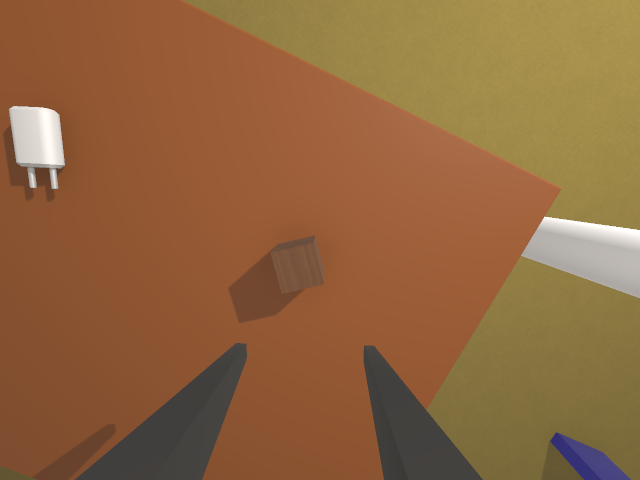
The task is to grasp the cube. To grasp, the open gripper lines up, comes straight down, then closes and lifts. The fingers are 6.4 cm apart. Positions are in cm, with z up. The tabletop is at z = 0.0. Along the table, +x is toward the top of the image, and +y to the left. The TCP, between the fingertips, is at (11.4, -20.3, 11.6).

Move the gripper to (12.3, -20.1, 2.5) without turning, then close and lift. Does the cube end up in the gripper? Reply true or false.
true

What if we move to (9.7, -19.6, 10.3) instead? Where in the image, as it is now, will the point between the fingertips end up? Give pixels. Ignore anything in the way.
(296, 365)

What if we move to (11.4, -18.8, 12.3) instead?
(276, 358)

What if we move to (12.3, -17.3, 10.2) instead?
(256, 324)

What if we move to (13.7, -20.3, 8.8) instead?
(307, 294)

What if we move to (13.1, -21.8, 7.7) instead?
(331, 296)

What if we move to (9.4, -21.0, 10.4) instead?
(319, 371)

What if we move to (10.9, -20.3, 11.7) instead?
(304, 362)

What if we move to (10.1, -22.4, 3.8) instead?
(337, 313)
